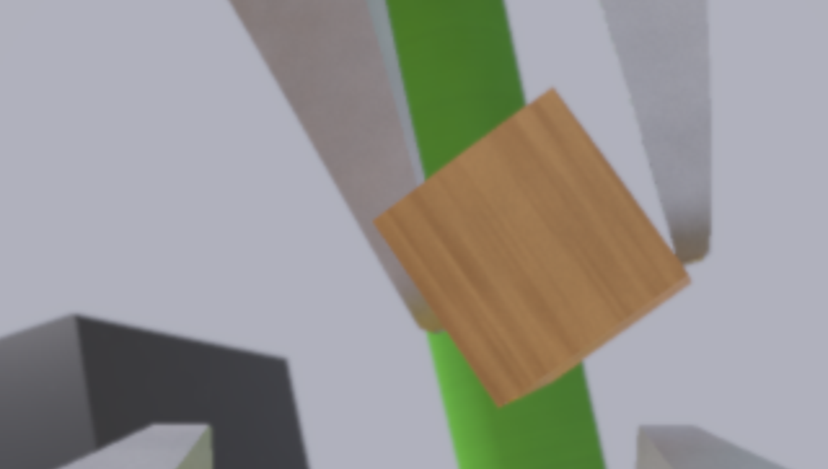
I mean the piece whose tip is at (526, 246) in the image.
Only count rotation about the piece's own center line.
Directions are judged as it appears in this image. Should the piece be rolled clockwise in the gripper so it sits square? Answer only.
Yes

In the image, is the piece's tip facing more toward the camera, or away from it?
Toward

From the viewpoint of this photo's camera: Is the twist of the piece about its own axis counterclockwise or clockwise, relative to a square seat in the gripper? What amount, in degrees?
20° counterclockwise
